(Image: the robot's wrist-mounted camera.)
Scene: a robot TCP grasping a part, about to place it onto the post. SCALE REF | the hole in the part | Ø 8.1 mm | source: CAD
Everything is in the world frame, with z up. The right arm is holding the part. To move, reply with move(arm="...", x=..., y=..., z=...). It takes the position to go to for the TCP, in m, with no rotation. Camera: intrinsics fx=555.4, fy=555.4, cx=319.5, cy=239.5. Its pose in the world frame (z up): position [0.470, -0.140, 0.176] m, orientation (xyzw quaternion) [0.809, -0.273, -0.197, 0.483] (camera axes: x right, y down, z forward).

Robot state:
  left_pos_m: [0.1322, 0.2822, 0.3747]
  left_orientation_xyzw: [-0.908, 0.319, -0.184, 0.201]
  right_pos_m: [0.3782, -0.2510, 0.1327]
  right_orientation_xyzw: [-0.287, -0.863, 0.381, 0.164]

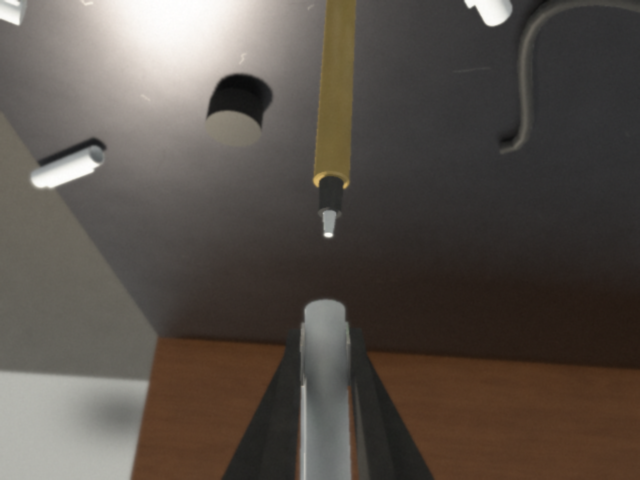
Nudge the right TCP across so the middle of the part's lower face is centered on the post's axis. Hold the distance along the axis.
move(arm="right", x=0.3795, y=-0.2492, z=0.1327)
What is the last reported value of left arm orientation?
[-0.908, 0.319, -0.184, 0.201]
